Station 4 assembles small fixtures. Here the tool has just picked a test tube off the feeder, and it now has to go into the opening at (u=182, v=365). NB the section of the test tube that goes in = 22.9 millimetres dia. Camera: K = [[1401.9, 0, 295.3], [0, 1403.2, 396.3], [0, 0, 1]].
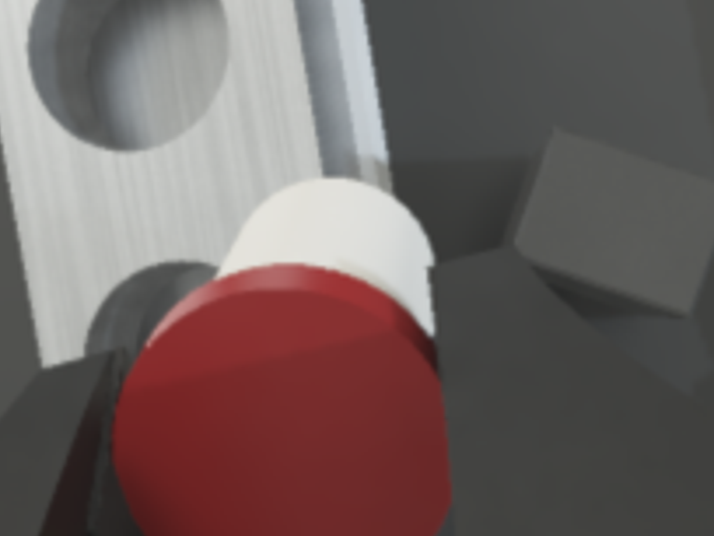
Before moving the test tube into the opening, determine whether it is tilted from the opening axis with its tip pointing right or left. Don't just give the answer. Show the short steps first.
Tip at (332, 277)
50 mm back along its center line: (284, 453)
If it were straight, that would be at (231, 275)
The difference has a component of 47.3 px right
At about 12.53 px/mm, that's 47.3 / 12.53 = 3.8 mm
Its rear end leans asin(3.8 / 50) = 4° that way, so its tip points left
So: left
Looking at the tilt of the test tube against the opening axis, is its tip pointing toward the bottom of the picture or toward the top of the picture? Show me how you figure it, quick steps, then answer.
Tip at (332, 277)
50 mm back along its center line: (284, 453)
If it were straight, that would be at (231, 275)
The difference has a component of 179.0 px toward the bottom of the picture
At about 12.8 px/mm, that's 179.0 / 12.8 = 14.0 mm
Its rear end leans asin(14.0 / 50) = 16° that way, so its tip points toward the top of the picture
So: up
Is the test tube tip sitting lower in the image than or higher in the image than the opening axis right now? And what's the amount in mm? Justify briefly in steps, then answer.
Tip at (332, 277), opening at (182, 365)
Gap along the axis ≈ 9.6 mm
Pushed straight in, it lands at (345, 277)
Its miss has a component of 88.5 px toward the top of the picture
Scale that way ≈ 8.32 px/mm
Offset = 88.5 / 8.32 = 10.6 mm
So: 10.6 mm higher
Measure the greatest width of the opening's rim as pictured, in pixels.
209
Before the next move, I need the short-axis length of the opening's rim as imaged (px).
200
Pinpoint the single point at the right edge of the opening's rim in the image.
(285, 366)
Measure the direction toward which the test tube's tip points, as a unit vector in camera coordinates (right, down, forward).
[0.10, -0.36, 0.93]
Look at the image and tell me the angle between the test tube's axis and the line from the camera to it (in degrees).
17
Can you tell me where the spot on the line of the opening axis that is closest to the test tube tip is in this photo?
(161, 369)
